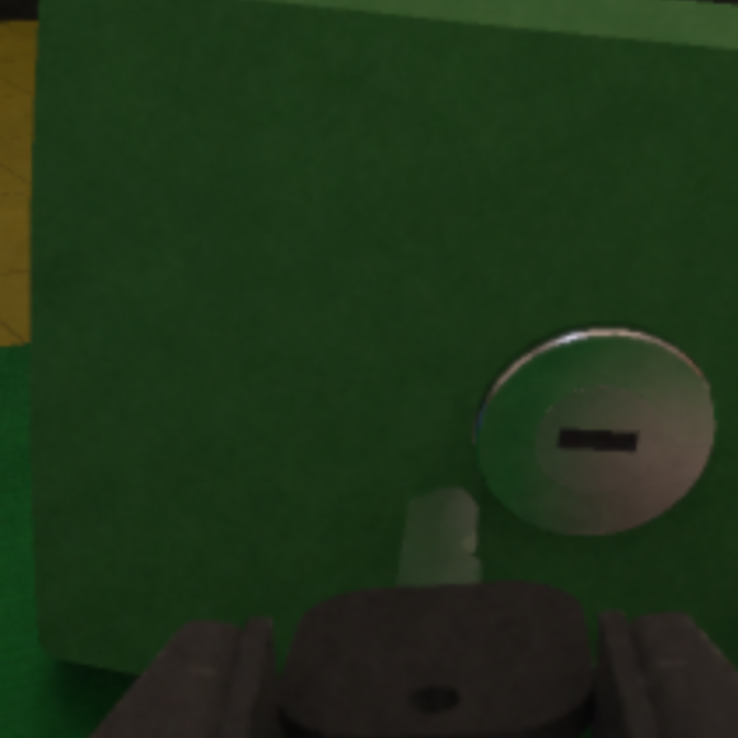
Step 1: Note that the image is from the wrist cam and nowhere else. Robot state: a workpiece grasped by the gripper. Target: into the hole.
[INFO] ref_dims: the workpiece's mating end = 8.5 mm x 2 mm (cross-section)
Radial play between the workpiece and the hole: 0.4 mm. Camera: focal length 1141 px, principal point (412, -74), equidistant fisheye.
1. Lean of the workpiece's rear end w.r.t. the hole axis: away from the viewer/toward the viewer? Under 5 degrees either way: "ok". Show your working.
If it were straight, the workpiece would be seen about 33° from end-on
It's seen about 24° from end-on
Its rear end leans 33 - 24 = 9° toward the viewer, so its tip points away from the viewer
So: toward

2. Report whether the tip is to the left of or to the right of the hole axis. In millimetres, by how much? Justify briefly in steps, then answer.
Tip at (450, 496), hole at (598, 440)
Gap along the axis ≈ 6.7 mm
Pushed straight in, it lands at (449, 465)
Its miss has a component of 150.6 px to the left
Scale that way ≈ 8.84 px/mm
Offset = 150.6 / 8.84 = 17.0 mm
So: 17.0 mm left

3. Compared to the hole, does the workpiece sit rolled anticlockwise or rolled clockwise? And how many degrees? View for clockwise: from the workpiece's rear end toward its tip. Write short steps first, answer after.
Across its tip, its midline runs from (438, 496) to (462, 495)
Matched to the hole, that would run from (438, 494) to (462, 497)
So it's rolled about 11° anticlockwise
So: 11 degrees anticlockwise

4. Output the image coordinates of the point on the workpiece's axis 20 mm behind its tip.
(444, 579)

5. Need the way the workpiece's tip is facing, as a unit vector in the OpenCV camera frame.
[0.06, 0.08, 0.99]

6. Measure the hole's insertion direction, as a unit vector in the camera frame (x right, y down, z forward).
[0.02, -0.08, 1.00]

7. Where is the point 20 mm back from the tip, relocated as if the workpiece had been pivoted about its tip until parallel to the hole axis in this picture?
(453, 606)
